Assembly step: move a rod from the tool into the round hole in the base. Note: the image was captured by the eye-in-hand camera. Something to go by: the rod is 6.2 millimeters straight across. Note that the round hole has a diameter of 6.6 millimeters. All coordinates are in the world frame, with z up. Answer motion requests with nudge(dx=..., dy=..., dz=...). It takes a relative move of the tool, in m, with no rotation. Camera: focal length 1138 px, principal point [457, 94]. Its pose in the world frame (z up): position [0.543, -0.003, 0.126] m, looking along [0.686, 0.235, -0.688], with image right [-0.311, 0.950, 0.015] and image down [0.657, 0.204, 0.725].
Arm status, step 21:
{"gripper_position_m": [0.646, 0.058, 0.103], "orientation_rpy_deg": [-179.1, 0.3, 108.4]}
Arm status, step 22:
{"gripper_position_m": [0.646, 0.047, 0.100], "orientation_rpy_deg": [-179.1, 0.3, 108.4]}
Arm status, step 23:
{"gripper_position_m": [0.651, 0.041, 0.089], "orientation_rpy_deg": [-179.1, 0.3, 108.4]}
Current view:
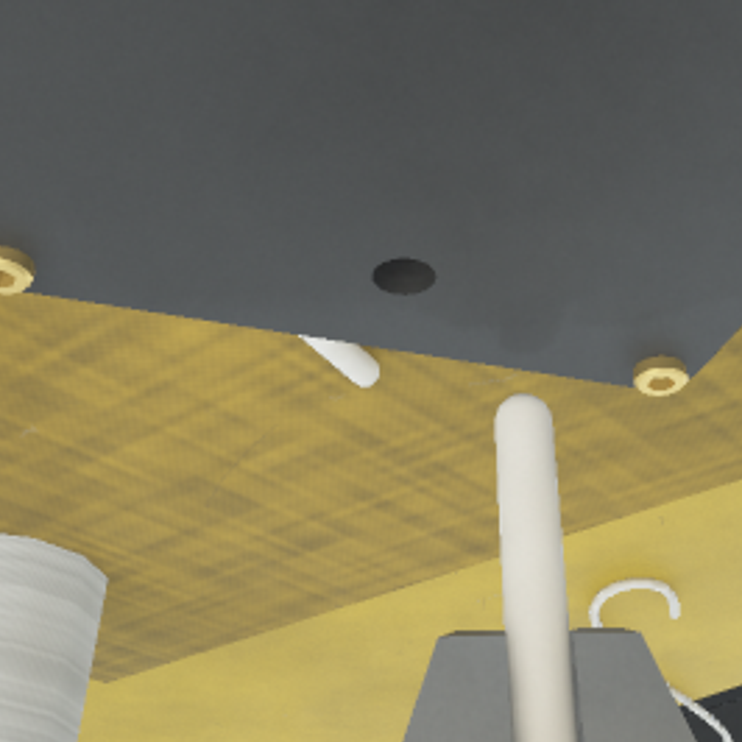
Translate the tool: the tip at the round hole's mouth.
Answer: nudge(dx=-0.011, dy=-0.017, dz=-0.005)
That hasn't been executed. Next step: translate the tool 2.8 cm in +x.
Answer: nudge(dx=0.028, dy=0.000, dz=0.000)
